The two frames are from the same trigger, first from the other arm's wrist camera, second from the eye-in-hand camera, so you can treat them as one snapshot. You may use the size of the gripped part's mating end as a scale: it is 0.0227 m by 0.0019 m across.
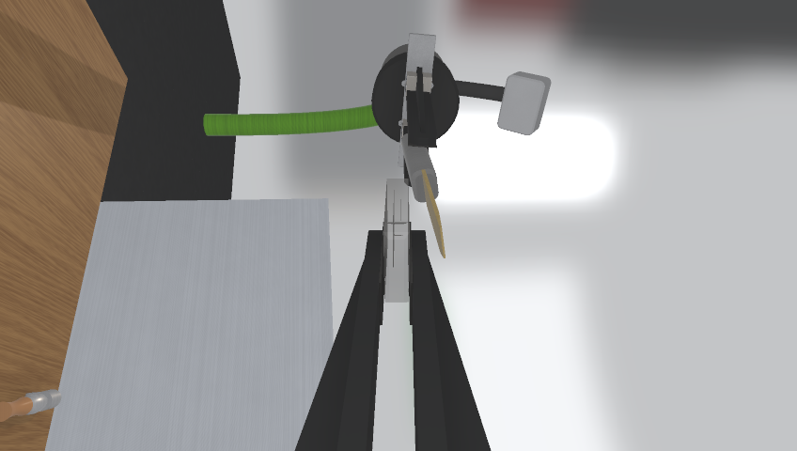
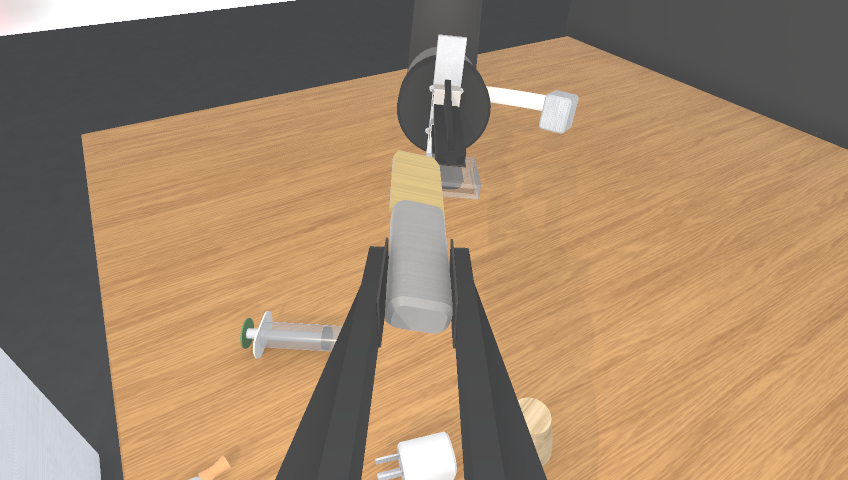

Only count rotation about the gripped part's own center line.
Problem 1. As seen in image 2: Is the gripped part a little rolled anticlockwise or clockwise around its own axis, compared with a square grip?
clockwise
